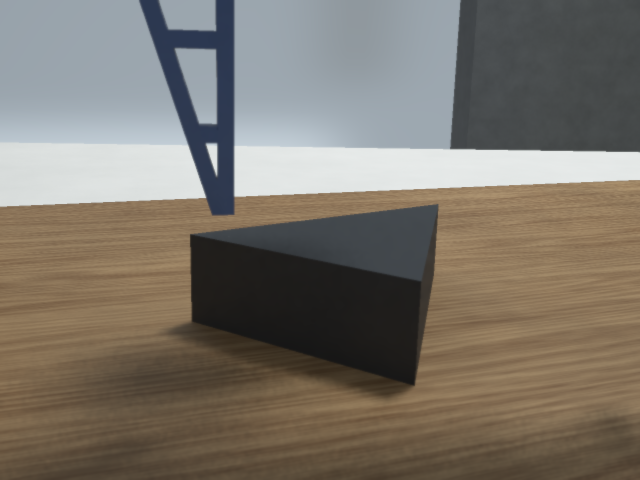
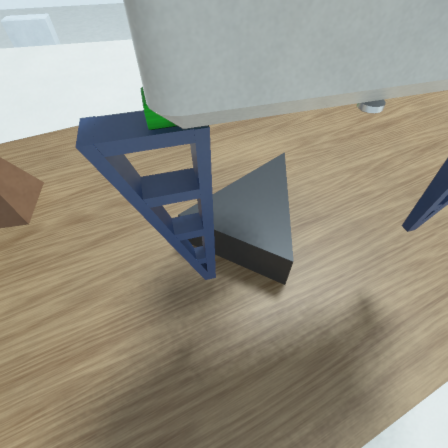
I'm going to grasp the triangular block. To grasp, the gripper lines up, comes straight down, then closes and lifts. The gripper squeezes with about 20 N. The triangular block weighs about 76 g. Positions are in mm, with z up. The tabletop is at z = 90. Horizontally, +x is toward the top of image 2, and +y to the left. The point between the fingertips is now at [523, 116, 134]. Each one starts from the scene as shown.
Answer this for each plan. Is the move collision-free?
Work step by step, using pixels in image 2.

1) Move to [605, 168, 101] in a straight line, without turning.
Path of the gripper's tip: [315, 249] to [210, 184]
Height above the table: 44 mm to 11 mm
After 86 mm, a finger hits the triangular block at [285, 166].
Answer: No.

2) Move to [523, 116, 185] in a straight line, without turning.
Path of the gripper's tip: [315, 249] to [356, 156]
Height above the table: 44 mm to 95 mm
Nothing is in the way.
Answer: Yes.
